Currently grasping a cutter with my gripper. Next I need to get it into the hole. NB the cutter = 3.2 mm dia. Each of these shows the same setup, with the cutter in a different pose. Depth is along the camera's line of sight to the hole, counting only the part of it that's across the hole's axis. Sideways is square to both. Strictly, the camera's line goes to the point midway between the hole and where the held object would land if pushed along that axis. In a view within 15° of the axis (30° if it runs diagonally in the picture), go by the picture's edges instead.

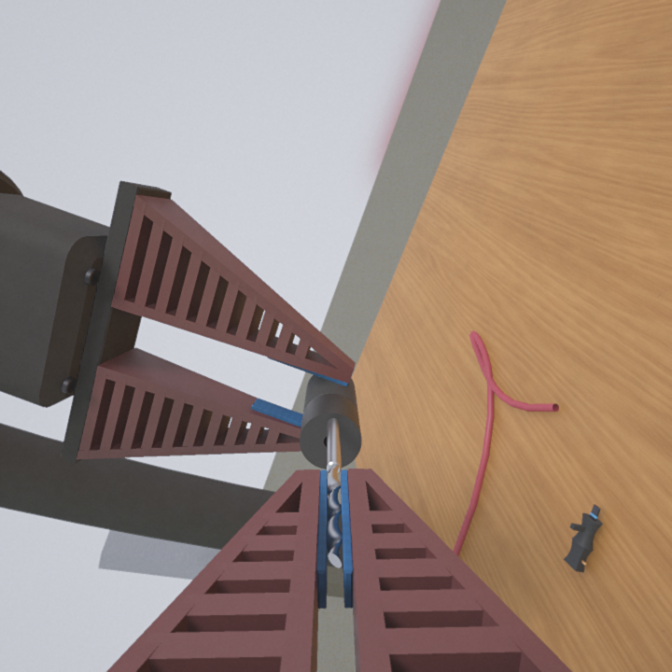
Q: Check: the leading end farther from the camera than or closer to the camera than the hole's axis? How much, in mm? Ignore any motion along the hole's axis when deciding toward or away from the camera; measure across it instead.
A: 5.4 mm closer
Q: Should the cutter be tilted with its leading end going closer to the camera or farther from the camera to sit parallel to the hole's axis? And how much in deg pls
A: 0°
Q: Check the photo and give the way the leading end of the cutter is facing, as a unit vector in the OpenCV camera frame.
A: [-0.01, -0.26, 0.97]

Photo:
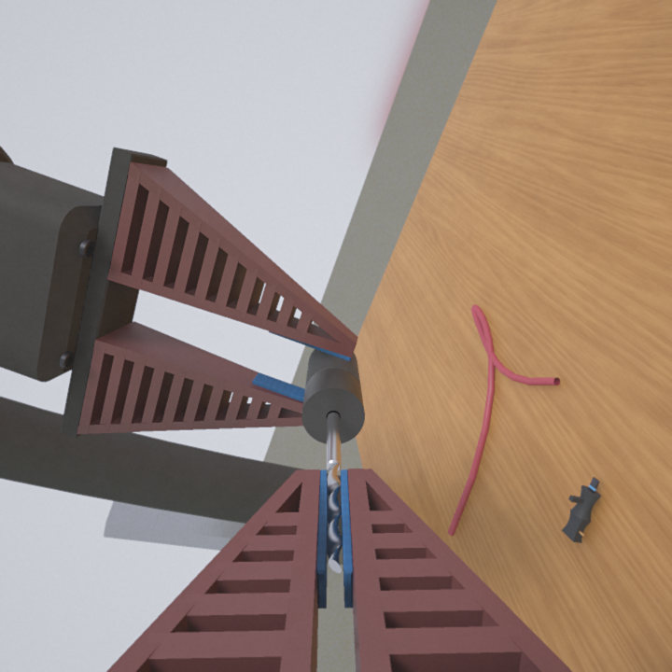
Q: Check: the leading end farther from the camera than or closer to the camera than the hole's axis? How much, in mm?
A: 0.0 mm
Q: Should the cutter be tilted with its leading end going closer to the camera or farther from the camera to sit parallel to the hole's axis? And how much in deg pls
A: 0°
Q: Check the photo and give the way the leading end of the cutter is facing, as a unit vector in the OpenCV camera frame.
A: [-0.01, -0.31, 0.95]

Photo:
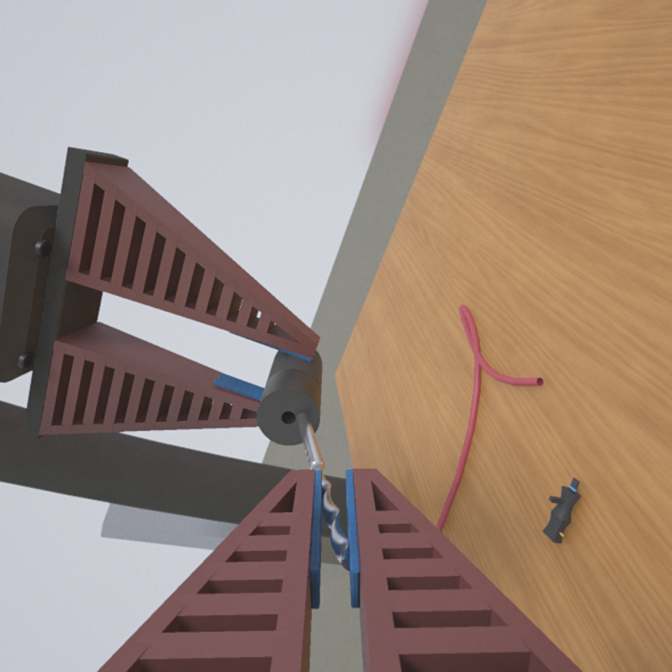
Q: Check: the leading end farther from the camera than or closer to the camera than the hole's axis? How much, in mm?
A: 0.8 mm closer
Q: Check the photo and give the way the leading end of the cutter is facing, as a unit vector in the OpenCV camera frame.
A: [-0.21, -0.31, 0.93]

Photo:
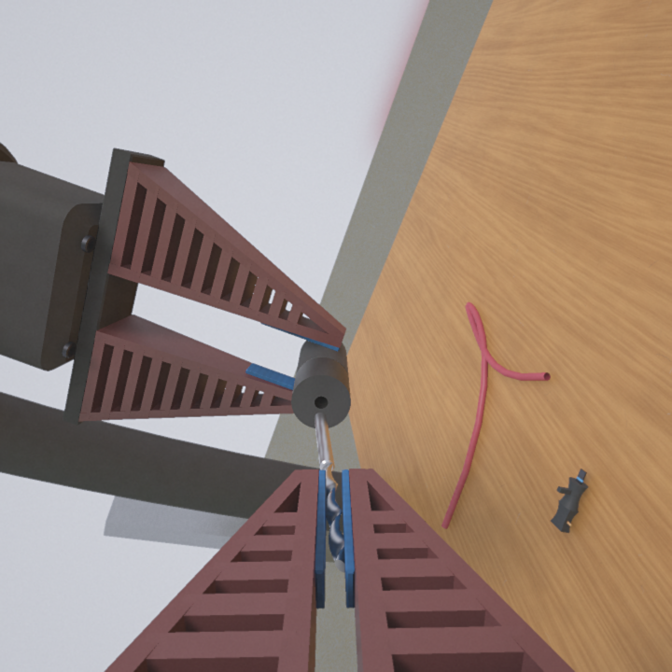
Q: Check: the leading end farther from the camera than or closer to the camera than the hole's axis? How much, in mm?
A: 0.2 mm farther
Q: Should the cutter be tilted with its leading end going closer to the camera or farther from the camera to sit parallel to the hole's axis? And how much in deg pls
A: 0°
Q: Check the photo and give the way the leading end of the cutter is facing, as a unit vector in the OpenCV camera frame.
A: [-0.10, -0.31, 0.94]

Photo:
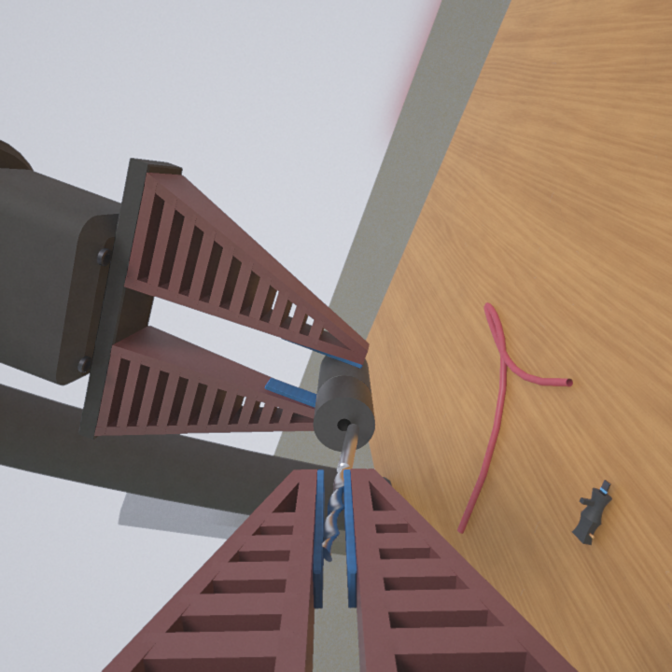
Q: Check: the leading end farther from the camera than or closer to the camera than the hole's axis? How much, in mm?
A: 0.2 mm farther
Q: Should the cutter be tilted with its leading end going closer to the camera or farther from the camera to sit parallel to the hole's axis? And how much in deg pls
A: 7° closer
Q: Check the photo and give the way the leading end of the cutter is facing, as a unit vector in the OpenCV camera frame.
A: [0.12, -0.21, 0.97]

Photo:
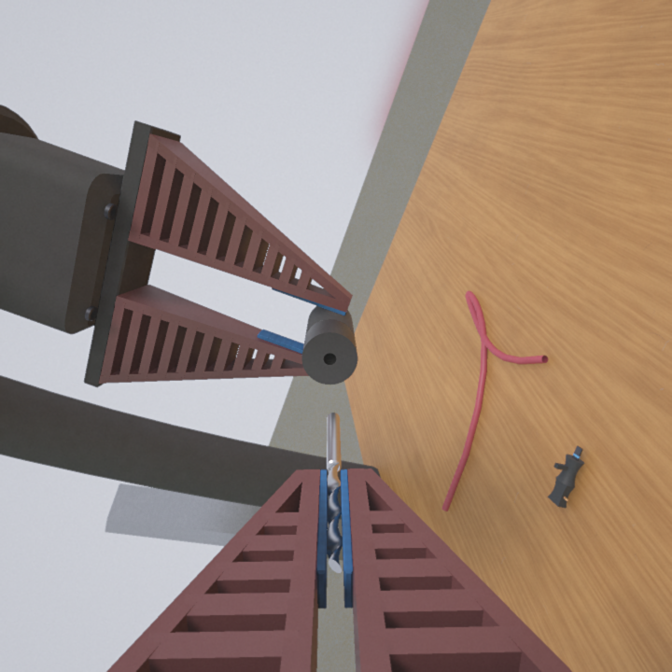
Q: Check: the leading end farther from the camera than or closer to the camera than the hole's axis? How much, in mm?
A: 8.6 mm farther
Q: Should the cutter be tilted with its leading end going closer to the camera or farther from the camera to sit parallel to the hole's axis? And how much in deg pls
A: 0°
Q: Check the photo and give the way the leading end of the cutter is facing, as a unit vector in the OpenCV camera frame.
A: [-0.01, -0.31, 0.95]

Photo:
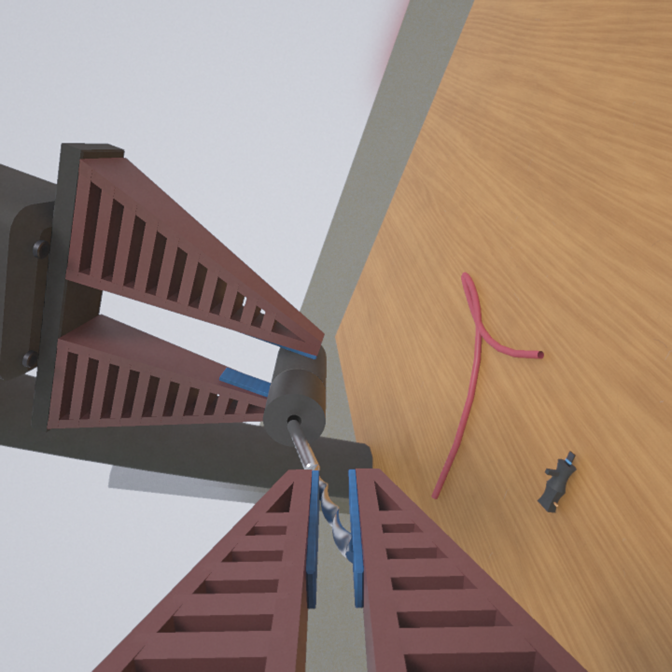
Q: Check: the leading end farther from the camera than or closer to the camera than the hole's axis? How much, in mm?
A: 0.1 mm farther
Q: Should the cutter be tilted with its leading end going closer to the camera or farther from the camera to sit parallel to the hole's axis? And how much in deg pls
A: 11° closer
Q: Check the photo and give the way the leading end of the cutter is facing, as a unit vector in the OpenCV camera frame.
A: [-0.27, -0.25, 0.93]

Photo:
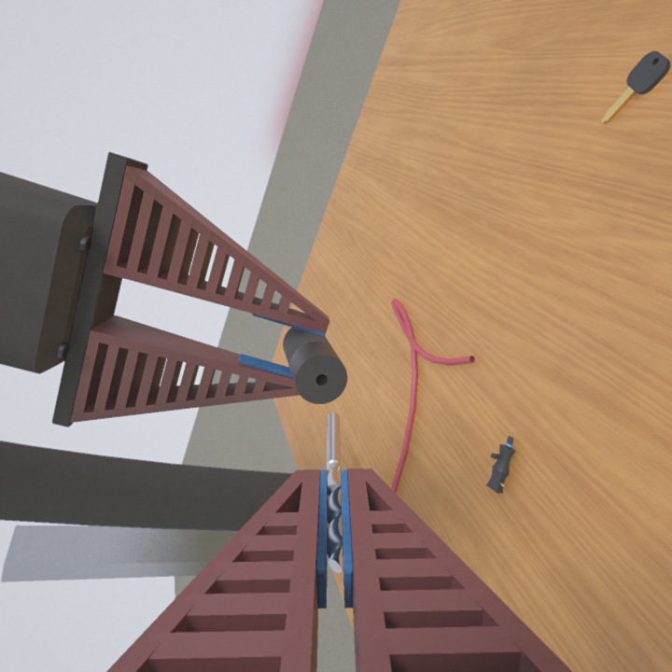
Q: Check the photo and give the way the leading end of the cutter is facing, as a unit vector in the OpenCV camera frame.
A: [-0.01, -0.31, 0.95]
